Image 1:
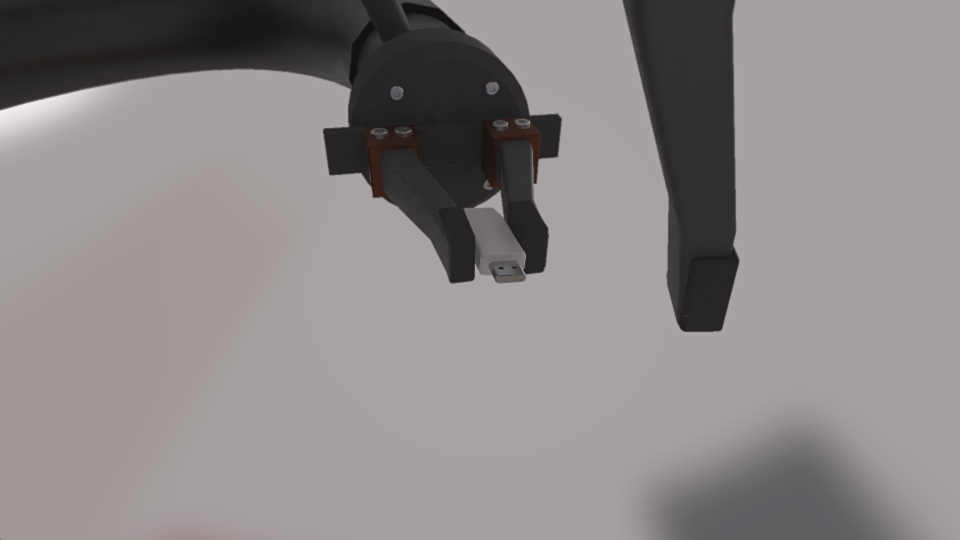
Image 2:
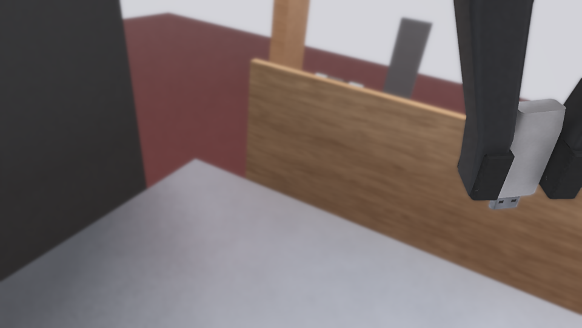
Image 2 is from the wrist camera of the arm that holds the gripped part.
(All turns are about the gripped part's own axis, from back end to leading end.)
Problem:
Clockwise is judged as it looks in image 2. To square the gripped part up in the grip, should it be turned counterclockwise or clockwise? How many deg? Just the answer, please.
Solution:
5 deg clockwise
